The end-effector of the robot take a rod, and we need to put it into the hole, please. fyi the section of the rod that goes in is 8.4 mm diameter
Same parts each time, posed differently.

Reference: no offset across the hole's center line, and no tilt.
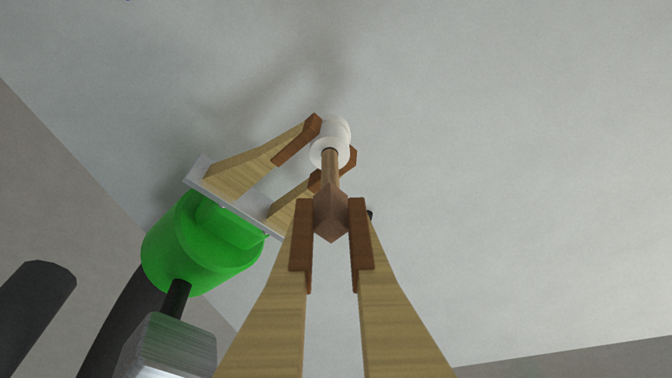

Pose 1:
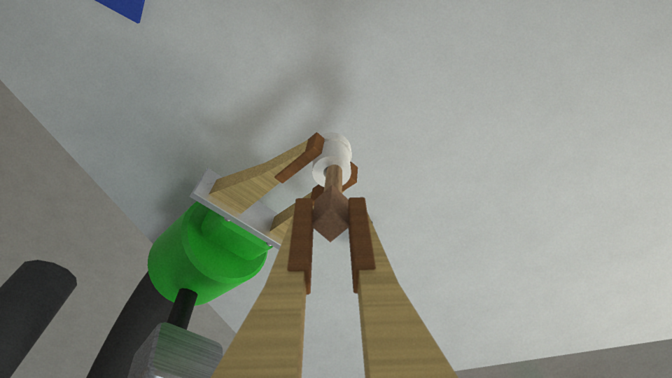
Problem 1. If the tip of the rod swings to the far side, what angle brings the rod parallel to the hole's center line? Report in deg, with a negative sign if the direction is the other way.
-12
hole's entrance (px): (331, 172)
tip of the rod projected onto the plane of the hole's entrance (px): (334, 168)
